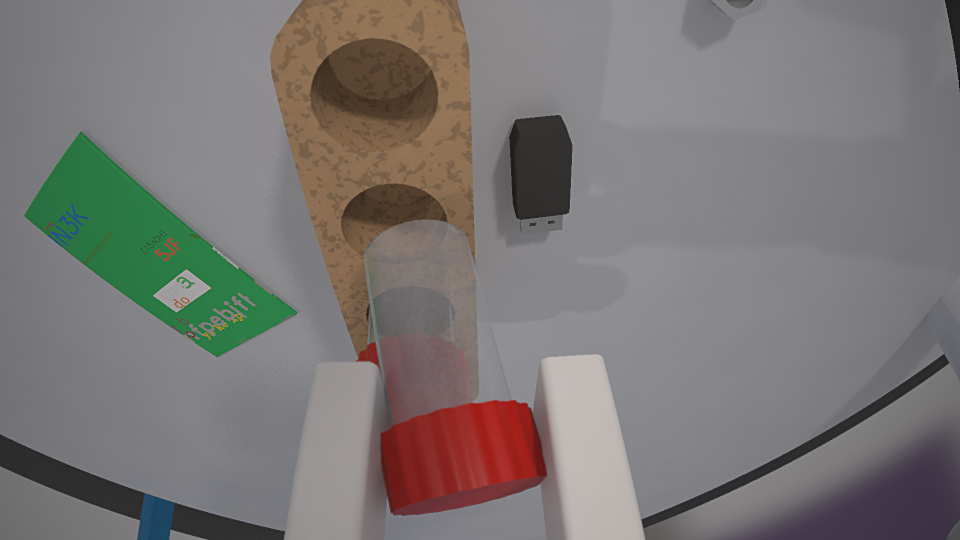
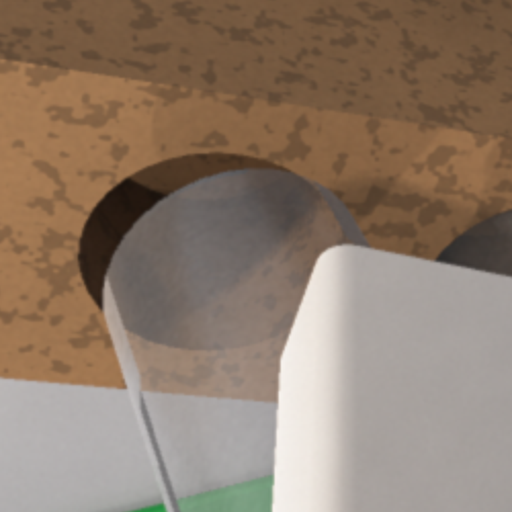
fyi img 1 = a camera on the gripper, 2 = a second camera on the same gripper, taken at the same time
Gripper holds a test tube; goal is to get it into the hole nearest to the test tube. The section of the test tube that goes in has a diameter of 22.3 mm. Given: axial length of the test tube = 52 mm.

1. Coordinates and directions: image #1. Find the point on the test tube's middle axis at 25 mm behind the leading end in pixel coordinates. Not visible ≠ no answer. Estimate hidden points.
(438, 357)
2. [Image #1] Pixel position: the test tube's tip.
(415, 249)
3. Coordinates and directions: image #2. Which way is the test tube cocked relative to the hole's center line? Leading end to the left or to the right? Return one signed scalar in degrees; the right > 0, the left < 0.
-13
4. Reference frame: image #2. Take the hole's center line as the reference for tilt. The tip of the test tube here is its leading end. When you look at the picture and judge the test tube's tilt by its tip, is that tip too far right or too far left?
The tip is too far left.
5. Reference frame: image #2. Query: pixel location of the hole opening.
(213, 257)
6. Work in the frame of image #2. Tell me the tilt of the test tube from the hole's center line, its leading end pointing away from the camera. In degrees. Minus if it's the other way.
5
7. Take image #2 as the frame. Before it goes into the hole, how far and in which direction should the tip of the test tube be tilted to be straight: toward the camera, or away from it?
5° toward the camera
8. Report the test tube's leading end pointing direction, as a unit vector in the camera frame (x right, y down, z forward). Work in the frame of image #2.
[-0.37, -0.53, 0.76]
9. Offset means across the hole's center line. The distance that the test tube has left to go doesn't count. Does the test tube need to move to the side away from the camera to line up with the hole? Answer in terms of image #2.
Yes
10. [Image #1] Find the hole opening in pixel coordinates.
(394, 226)
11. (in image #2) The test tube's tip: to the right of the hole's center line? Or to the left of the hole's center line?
Right
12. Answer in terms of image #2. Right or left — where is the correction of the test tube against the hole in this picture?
Left
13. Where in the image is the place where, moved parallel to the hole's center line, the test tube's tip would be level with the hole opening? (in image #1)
(415, 226)
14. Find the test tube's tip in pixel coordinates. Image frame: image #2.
(233, 274)
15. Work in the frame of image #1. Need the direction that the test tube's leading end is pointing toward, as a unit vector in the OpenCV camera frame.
[-0.23, -0.83, 0.51]
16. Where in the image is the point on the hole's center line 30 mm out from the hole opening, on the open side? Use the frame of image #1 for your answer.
(392, 336)
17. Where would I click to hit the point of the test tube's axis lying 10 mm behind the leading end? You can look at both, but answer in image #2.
(267, 348)
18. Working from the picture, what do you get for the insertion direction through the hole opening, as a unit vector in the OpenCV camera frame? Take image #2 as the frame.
[-0.15, -0.62, 0.77]
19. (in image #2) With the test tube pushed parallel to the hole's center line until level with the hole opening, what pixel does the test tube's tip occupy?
(230, 219)
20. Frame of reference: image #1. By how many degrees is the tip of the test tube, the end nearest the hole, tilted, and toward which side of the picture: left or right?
9° to the left
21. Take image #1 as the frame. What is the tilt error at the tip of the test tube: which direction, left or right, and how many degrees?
Left, 9°
